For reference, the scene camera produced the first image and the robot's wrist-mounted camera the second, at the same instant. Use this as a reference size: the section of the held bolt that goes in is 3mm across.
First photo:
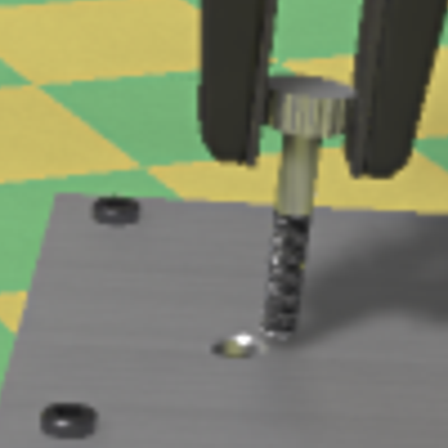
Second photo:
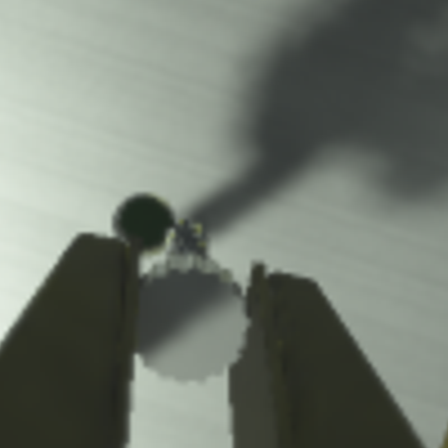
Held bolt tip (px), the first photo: (277, 331)
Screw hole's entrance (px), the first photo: (236, 346)
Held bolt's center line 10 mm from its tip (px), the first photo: (293, 204)
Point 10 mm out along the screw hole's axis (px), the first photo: (241, 221)
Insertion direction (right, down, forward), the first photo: [-0.05, 0.92, 0.39]
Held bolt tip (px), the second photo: (186, 239)
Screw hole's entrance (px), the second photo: (145, 224)
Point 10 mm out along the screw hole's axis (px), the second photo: (128, 269)
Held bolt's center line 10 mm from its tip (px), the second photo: (187, 281)
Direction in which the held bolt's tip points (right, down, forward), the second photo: [0.00, -0.16, 0.99]
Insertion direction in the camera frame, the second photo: [0.09, -0.20, 0.98]
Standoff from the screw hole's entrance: 1.3 mm
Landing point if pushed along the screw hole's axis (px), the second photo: (188, 233)
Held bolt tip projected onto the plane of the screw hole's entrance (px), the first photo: (276, 347)

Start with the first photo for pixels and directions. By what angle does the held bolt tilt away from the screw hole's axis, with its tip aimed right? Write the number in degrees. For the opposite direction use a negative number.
-4

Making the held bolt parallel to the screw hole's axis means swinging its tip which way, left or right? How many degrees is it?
4 degrees right

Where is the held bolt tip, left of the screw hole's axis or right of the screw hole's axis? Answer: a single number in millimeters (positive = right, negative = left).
3.1

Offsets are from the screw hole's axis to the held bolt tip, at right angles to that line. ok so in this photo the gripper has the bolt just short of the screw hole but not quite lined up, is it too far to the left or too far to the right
too far to the right

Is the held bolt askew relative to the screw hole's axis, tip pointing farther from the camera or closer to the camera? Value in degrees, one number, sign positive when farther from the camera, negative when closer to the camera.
-3

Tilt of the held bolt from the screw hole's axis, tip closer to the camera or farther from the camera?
Closer

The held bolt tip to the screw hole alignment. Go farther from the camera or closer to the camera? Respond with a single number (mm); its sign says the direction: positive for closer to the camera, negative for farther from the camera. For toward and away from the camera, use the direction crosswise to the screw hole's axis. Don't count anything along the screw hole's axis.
0.3
